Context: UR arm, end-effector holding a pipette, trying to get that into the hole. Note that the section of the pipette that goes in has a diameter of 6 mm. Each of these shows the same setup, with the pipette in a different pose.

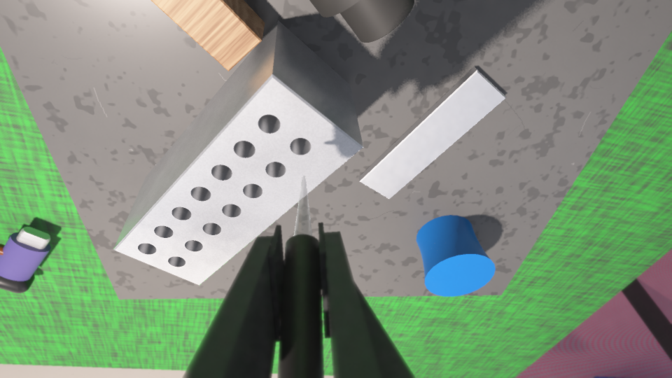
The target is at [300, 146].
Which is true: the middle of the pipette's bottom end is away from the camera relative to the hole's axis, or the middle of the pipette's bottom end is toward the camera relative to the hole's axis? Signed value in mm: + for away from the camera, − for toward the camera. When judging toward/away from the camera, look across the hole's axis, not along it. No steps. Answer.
-1

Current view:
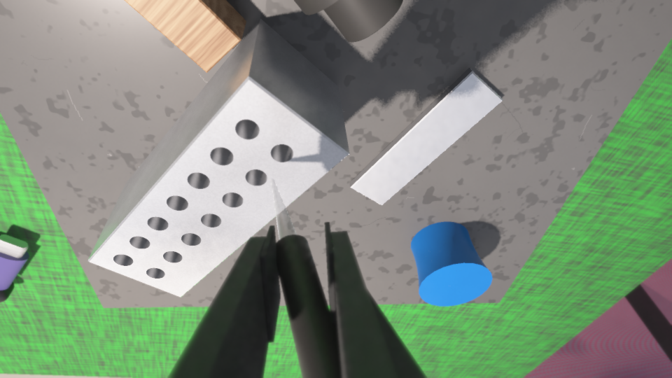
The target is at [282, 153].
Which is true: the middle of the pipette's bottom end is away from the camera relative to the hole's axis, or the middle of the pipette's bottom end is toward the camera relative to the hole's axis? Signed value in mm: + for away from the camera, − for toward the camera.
4

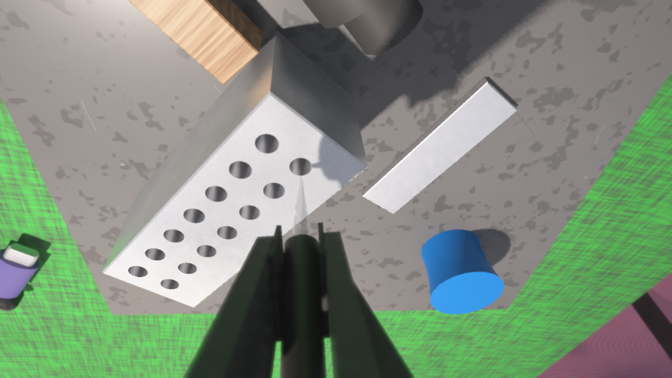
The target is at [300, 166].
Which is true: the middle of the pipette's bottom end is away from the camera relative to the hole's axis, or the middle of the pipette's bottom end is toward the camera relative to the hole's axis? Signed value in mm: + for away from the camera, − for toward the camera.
0

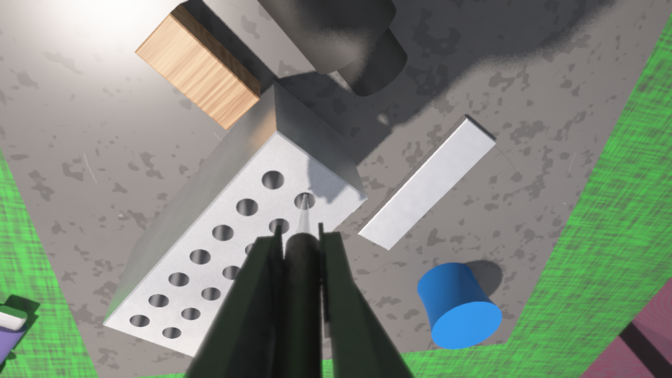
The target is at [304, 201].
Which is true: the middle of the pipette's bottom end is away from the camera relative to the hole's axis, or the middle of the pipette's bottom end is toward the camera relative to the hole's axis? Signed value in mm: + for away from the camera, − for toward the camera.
-5

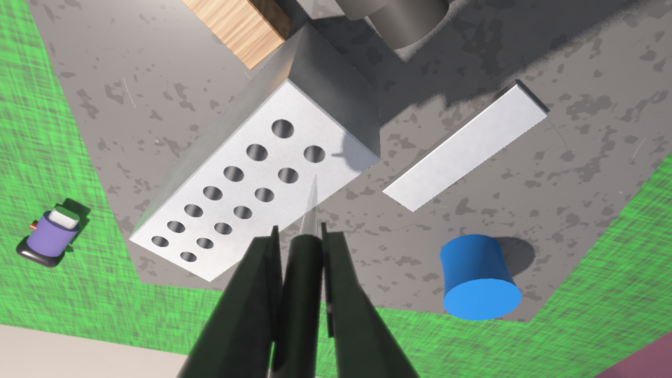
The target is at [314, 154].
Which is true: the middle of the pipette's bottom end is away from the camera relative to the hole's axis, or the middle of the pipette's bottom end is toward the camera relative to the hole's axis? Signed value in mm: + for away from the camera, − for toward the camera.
0

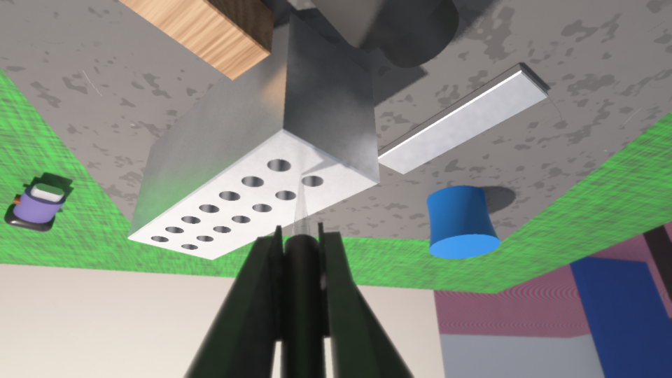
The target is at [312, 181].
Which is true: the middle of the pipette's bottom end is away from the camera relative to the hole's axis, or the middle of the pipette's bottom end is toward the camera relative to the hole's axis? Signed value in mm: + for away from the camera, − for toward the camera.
-4

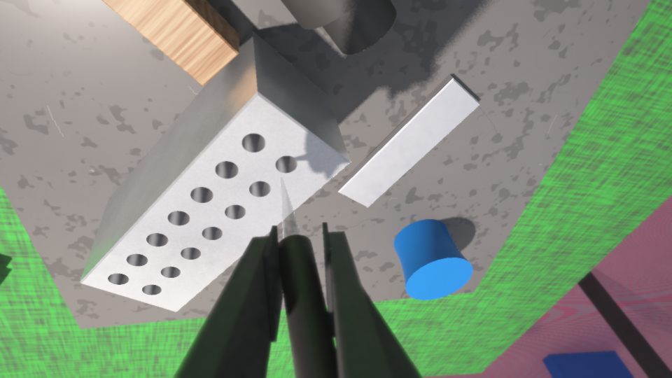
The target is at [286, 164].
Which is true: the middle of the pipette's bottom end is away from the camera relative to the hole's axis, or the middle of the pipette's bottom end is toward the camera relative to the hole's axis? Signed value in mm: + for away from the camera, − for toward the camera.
-2

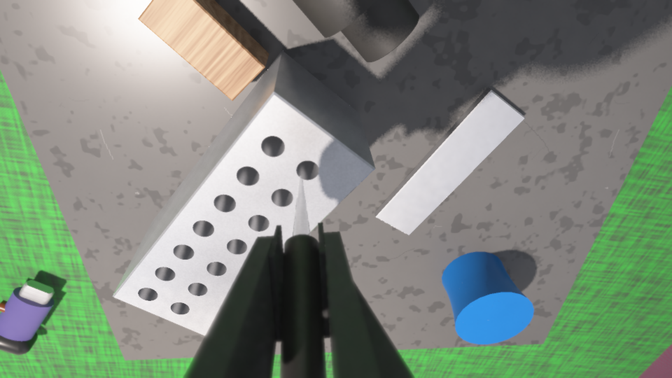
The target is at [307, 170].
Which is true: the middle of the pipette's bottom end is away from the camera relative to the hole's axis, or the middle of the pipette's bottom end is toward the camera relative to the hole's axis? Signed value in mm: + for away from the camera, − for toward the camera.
0
